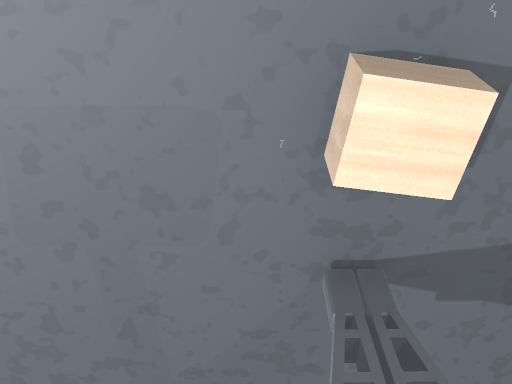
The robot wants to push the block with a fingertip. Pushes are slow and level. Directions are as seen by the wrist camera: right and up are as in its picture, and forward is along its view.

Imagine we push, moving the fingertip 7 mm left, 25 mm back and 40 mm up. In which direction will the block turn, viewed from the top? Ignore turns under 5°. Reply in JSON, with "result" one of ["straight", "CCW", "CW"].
{"result": "CW"}

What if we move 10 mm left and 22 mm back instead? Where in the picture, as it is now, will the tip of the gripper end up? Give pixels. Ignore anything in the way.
(334, 292)

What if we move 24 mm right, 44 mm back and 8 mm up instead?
(496, 278)

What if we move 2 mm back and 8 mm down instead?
(353, 304)
